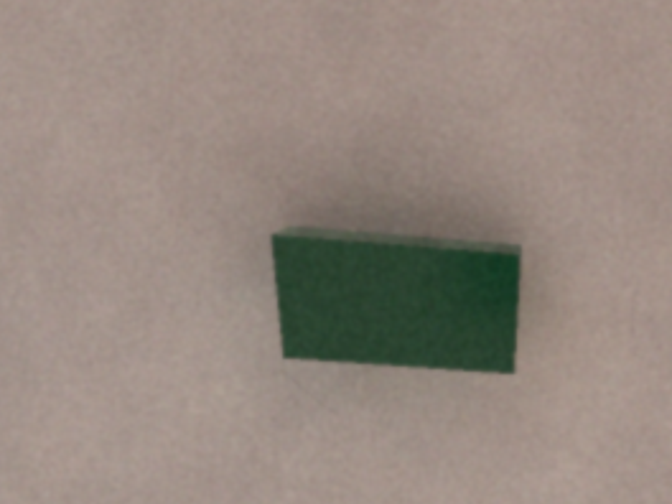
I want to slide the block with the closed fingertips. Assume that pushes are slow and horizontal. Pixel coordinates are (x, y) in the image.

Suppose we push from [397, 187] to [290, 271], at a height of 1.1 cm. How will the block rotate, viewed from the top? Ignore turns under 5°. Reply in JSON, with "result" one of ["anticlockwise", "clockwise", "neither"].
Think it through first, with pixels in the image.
In the image, it goes mostly left.
The center of mass is at [403, 301].
The push's line passes above the center of mass.
Pushing left, above the center of mass, turns it counterclockwise.
Answer: {"result": "anticlockwise"}
